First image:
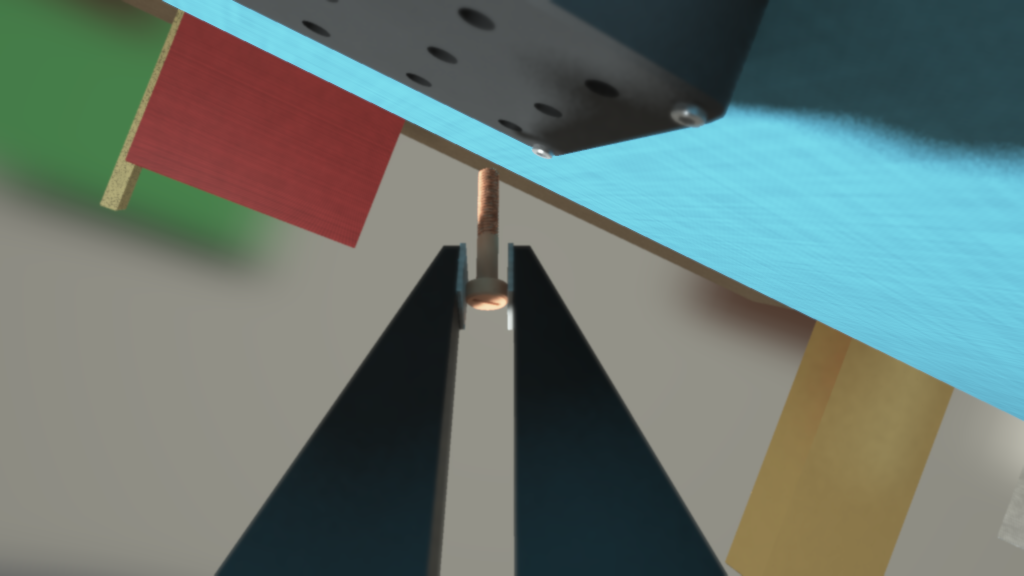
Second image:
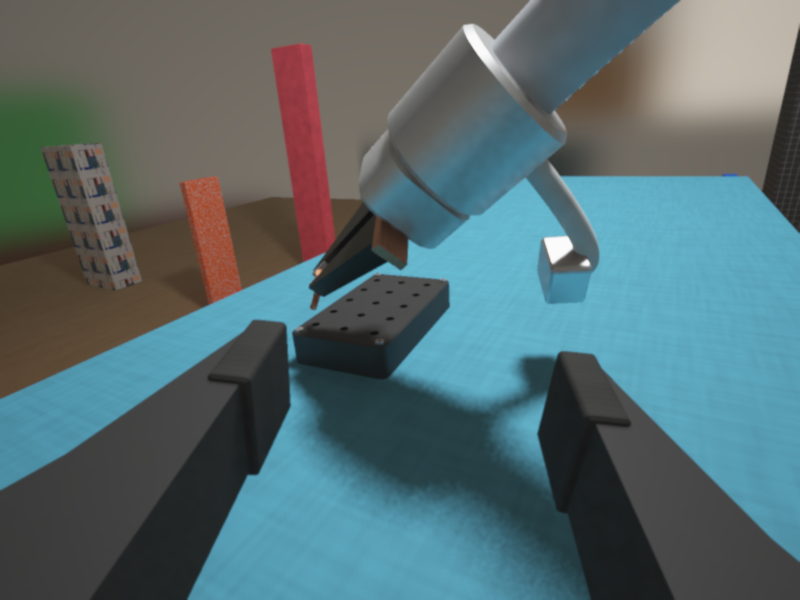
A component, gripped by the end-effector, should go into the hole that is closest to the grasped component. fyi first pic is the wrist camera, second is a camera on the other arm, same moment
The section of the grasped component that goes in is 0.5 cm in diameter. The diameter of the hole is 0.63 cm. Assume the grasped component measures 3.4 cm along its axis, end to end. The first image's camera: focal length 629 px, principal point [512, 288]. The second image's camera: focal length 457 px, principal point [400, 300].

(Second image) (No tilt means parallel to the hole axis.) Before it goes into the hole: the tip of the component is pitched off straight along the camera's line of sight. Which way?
Away from the lens
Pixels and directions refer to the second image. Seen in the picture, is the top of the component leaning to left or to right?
right
